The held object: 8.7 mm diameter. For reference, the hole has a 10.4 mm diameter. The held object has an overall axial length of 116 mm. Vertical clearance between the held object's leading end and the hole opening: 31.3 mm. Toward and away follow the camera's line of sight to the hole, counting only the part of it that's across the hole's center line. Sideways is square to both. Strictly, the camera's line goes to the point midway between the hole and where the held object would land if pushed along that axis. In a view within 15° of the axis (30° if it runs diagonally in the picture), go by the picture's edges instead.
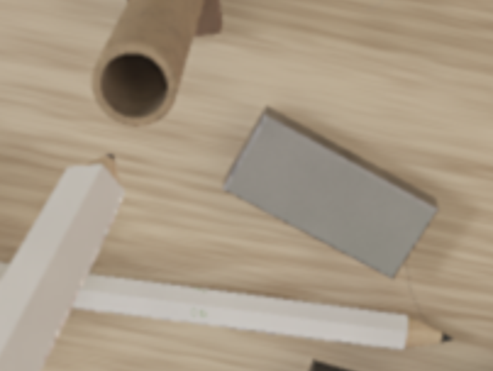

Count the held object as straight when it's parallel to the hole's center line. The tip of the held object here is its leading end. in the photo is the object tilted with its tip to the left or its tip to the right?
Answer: right
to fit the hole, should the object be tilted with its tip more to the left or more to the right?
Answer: left
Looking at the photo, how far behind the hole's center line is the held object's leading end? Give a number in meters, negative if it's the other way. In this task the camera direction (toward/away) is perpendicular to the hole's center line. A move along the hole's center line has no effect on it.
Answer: 0.0002
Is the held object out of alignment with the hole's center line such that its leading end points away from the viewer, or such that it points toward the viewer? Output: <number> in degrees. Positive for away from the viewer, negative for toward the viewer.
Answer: -7
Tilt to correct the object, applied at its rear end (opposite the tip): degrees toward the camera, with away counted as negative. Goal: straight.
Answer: 7°
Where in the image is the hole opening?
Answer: (134, 85)
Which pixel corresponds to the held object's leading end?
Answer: (111, 156)
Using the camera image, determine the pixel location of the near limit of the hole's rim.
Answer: (146, 55)
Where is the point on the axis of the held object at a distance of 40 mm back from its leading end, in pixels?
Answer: (26, 314)
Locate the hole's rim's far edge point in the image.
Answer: (122, 115)
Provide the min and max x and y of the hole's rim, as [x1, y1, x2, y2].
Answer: [100, 52, 168, 118]
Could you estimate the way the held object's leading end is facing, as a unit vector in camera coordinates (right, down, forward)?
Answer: [0.09, -0.53, 0.84]
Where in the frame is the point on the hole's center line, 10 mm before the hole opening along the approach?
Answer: (126, 105)
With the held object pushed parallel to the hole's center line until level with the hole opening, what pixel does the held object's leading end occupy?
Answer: (137, 88)
